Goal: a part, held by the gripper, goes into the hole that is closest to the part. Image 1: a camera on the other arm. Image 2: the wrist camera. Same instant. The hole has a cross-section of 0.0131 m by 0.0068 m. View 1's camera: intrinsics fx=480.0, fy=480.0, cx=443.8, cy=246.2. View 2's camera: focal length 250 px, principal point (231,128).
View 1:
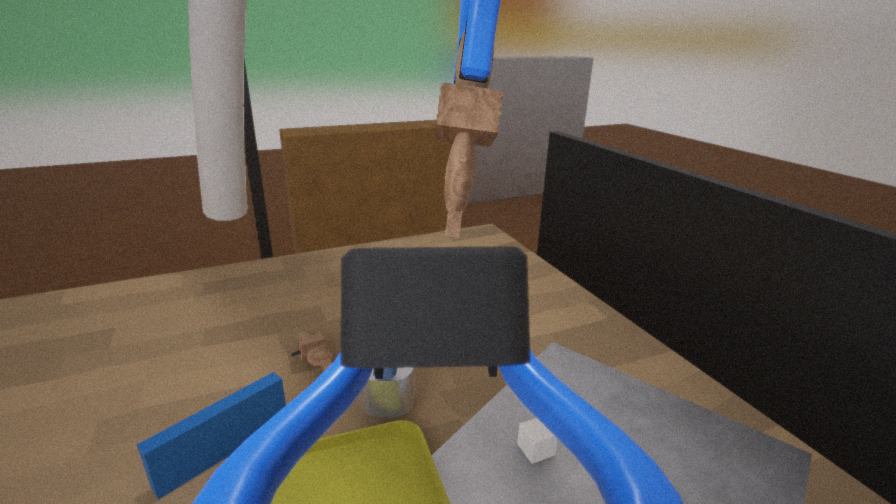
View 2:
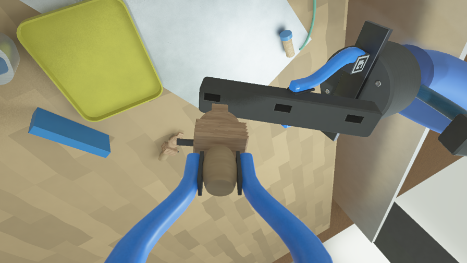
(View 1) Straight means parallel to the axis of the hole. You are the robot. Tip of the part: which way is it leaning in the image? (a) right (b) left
b

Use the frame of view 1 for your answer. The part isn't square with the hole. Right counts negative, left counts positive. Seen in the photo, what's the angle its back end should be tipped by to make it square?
8°

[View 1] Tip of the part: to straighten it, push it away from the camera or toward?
Toward

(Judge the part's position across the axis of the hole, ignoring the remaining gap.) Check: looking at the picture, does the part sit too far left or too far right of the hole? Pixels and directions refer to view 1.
Too far right

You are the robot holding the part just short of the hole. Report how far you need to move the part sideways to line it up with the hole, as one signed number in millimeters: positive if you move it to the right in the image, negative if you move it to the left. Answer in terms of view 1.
-3 mm

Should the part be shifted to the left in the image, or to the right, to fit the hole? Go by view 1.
It should be shifted to the left.

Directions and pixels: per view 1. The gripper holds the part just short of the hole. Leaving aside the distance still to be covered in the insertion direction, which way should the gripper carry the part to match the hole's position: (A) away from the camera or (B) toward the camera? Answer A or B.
A

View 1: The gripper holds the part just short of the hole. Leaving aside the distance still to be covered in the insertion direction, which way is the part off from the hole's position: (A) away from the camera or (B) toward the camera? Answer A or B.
B

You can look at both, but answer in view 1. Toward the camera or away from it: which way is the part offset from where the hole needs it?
Toward
